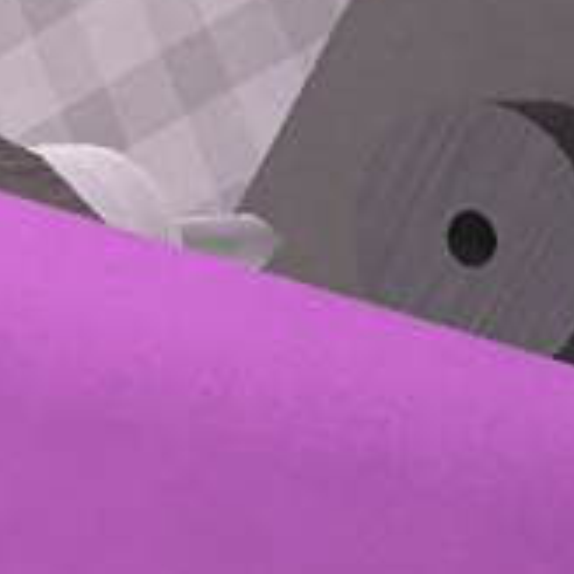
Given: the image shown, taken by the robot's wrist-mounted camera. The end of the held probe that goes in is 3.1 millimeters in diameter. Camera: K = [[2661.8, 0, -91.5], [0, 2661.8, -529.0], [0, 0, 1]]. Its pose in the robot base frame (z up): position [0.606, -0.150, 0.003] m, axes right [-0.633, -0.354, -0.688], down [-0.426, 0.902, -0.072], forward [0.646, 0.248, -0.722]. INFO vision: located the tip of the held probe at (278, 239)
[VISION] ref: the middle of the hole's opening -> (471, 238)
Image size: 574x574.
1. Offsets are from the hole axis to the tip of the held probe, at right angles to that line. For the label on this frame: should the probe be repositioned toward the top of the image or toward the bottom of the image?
Bottom
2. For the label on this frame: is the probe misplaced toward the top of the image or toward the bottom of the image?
Top
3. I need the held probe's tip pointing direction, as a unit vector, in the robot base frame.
[0.14, 0.22, -0.96]
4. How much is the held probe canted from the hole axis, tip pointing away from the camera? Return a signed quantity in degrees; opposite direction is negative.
10
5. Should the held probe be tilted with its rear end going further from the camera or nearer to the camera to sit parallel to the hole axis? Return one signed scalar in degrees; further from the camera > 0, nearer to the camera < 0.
10
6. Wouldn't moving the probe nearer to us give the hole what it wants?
Yes
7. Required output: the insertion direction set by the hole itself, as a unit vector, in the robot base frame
[0.00, 0.12, -0.99]
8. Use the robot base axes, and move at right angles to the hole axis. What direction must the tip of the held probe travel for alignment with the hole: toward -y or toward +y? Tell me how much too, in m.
0.000 m
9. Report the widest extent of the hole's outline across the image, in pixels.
58
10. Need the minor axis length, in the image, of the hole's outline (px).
49
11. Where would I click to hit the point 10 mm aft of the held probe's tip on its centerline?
(208, 245)
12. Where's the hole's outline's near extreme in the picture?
(496, 237)
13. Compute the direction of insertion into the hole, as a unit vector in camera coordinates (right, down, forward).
[0.64, 0.18, 0.75]
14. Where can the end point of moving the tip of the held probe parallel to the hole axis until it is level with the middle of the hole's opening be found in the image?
(448, 228)
